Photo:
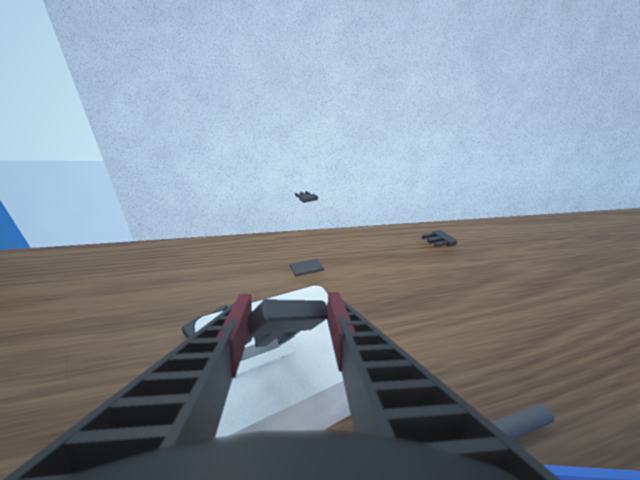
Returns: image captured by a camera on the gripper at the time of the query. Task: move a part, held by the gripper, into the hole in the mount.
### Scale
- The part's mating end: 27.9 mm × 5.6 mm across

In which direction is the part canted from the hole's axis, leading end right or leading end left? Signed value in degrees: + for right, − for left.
-28
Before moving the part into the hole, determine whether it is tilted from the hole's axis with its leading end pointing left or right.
Left
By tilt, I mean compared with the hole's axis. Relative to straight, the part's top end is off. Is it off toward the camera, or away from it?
toward
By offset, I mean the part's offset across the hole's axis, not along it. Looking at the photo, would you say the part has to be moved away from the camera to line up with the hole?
Yes
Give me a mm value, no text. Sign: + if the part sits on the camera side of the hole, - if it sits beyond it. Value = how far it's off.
5
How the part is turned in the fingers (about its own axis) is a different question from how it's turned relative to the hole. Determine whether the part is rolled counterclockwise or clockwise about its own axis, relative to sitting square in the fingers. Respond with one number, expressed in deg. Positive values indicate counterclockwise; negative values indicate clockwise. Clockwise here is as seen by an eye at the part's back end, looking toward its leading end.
+16
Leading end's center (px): (259, 341)
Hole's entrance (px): (252, 350)
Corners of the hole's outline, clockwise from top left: (221, 355), (278, 335), (282, 346), (223, 367)
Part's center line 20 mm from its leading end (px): (280, 323)
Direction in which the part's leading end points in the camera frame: [-0.59, 0.60, 0.54]
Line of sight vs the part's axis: 33 deg
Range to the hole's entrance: 14.1 cm
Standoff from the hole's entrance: 12 mm
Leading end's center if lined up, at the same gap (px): (250, 334)
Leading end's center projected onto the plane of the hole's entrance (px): (260, 357)
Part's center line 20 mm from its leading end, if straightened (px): (256, 311)
